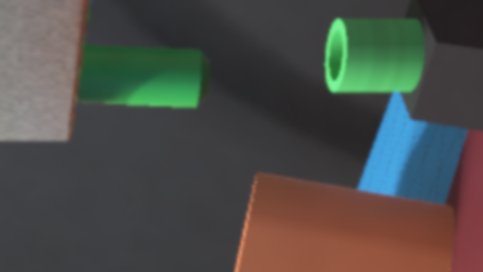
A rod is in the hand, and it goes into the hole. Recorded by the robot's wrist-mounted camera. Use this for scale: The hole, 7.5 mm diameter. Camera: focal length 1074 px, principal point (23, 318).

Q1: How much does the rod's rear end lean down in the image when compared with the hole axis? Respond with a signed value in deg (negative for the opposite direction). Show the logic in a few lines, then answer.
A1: Leading end at (206, 79)
10 mm back along its center line: (128, 75)
If it were straight, that would be at (128, 78)
The difference has a component of 3.0 px up in the image
At about 7.97 px/mm, that's 3.0 / 7.97 = 0.4 mm
Its rear end leans asin(0.4 / 10) = 2° that way, so its leading end points down in the image
Answer: -2
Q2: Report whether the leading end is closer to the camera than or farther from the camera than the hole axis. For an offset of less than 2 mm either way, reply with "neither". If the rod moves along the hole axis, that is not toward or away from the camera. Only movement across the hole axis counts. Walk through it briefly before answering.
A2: Leading end at (206, 79), hole at (335, 55)
Gap along the axis ≈ 22.2 mm
Pushed straight in, it lands at (379, 79)
Its miss has a component of 45.2 px closer to the camera
Scale that way ≈ 2.18 px/mm
Offset = 45.2 / 2.18 = 20.7 mm
Answer: Closer
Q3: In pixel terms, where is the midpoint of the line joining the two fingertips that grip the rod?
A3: (24, 92)
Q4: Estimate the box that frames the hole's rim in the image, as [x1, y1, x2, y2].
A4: [328, 29, 343, 81]
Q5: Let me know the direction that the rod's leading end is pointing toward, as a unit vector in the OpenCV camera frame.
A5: [1.00, 0.05, -0.02]
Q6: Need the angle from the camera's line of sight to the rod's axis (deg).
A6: 82
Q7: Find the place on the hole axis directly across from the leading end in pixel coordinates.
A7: (184, 55)
